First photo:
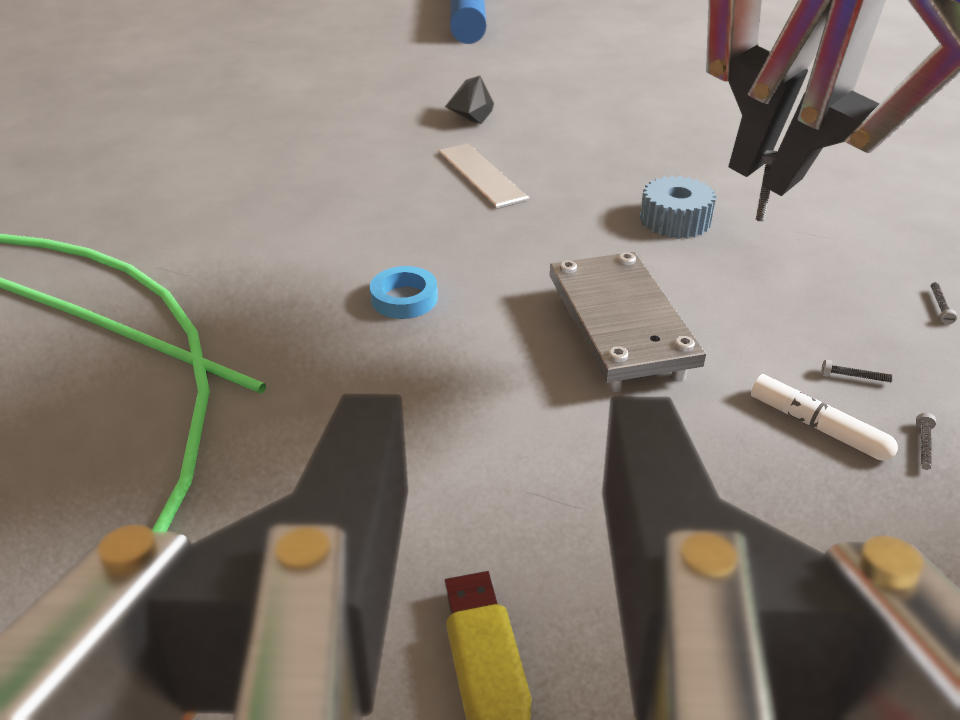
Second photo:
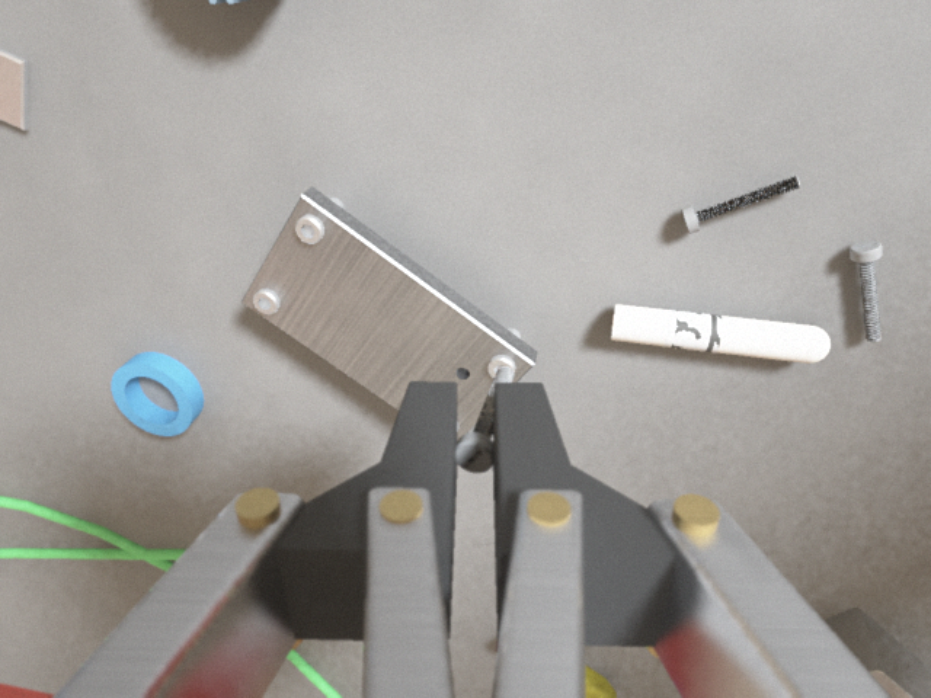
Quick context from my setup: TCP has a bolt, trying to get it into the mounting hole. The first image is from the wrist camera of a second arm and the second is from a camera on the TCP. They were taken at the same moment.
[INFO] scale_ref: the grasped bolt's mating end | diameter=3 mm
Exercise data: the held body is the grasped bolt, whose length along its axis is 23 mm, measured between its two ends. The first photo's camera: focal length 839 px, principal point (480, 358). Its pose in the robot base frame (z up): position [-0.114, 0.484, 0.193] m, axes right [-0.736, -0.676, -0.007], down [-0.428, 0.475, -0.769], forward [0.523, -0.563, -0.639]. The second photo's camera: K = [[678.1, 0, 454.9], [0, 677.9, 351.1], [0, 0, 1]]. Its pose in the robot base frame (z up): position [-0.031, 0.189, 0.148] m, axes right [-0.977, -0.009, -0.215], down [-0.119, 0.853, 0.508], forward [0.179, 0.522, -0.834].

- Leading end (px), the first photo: (760, 219)
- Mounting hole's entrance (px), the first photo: (655, 338)
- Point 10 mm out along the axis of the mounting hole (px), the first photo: (658, 315)
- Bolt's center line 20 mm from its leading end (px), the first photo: (770, 161)
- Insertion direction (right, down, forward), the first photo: [0.01, 0.77, 0.64]
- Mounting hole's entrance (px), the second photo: (462, 373)
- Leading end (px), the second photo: (505, 373)
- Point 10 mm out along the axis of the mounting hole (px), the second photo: (453, 397)
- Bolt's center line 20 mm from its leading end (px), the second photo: (477, 447)
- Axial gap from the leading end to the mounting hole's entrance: 40.2 mm
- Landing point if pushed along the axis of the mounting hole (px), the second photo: (534, 273)
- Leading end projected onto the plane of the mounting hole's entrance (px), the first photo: (736, 319)

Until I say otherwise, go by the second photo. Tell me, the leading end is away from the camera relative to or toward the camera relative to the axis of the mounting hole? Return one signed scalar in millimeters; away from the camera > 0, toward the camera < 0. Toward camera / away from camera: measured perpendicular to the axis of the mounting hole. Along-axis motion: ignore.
-31.1

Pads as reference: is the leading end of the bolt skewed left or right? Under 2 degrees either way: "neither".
Right

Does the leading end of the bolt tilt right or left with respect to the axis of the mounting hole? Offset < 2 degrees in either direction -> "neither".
Right
